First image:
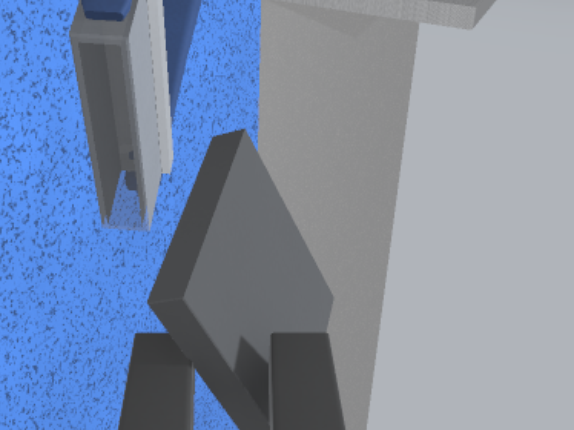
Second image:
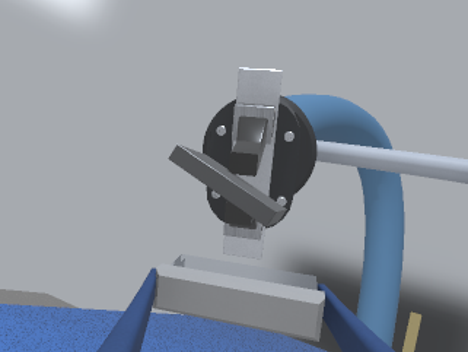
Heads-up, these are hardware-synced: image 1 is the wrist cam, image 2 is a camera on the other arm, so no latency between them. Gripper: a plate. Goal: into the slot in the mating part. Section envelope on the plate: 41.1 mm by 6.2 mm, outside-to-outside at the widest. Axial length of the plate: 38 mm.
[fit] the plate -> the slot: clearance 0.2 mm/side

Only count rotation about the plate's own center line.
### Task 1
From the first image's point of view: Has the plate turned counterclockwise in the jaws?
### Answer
yes
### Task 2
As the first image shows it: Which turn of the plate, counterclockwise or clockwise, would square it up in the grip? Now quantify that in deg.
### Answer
26° clockwise
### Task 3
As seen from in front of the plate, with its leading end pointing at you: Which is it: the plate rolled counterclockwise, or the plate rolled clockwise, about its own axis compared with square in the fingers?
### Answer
clockwise
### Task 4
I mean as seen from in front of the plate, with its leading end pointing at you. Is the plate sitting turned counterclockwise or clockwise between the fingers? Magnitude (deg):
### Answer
26° clockwise
